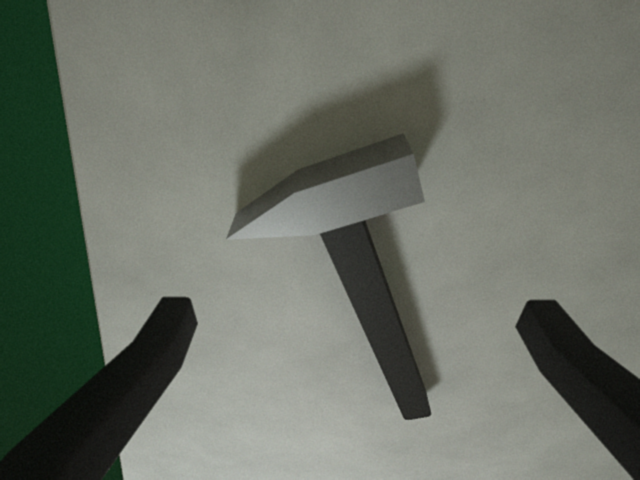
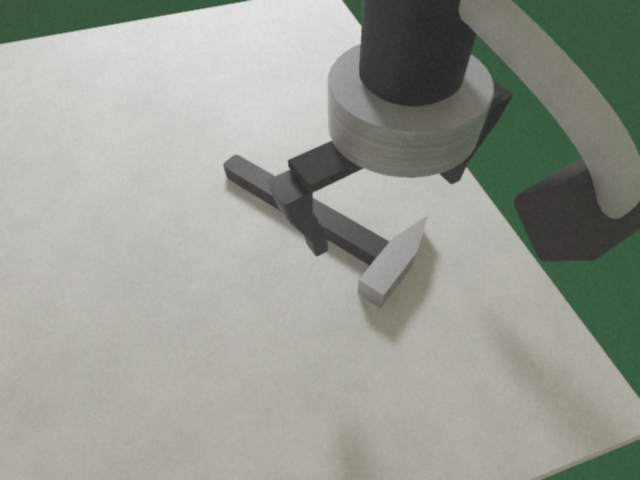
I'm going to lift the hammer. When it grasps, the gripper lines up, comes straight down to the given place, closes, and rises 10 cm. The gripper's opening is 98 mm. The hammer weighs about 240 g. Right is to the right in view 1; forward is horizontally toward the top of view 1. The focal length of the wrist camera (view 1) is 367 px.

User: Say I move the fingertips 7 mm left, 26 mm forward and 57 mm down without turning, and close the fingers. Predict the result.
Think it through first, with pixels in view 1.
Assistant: Open fingertips: (204, 154) and (459, 155)
Their height above the table: 9 mm
Way in: clear.
The fingers overlap it by 12 mm from their tips.
They meet a corner or a slope.
That's too steep for friction to hold.
Answer: It slips out as the fingers close.
